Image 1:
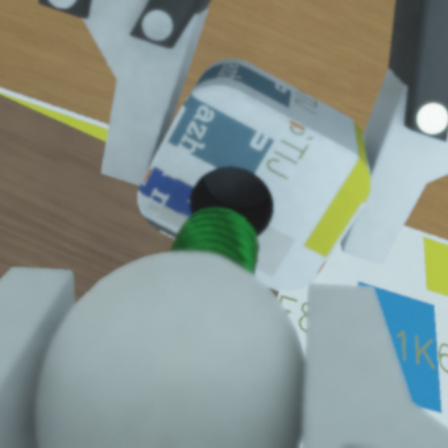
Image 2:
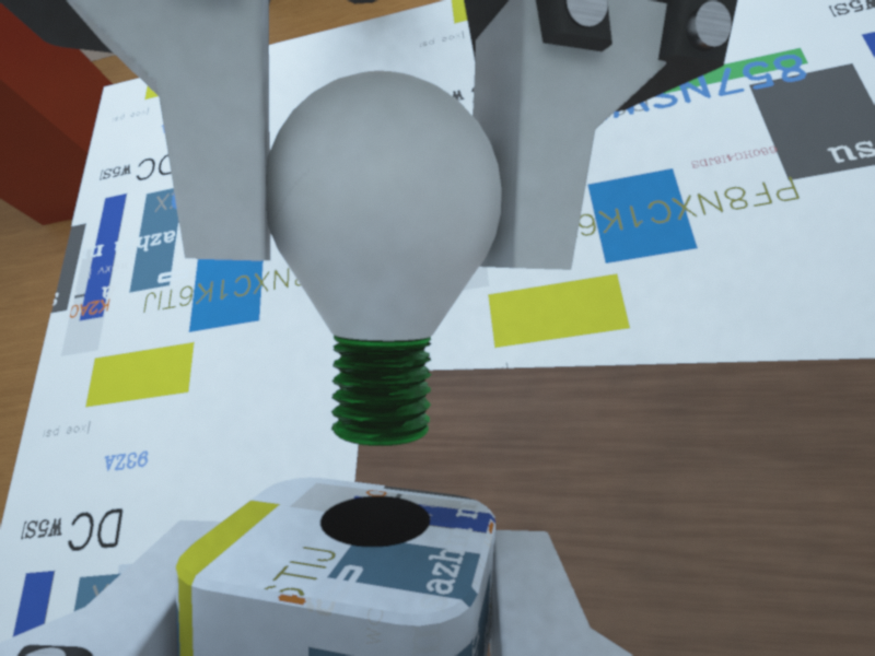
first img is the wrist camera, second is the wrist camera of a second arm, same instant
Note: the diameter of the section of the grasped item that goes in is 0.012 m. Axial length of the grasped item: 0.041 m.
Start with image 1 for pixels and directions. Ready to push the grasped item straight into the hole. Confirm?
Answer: Yes. It's lined up and straight, so guide it straight in.
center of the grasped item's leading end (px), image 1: (218, 243)
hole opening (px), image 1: (231, 205)
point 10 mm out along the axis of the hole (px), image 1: (222, 239)
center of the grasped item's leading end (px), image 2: (381, 431)
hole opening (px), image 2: (375, 518)
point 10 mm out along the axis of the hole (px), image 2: (377, 440)
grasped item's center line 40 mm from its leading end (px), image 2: (386, 85)
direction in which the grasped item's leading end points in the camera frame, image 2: [-0.03, 0.99, 0.12]
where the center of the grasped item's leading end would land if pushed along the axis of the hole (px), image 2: (379, 518)
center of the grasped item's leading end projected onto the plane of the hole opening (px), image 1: (228, 205)
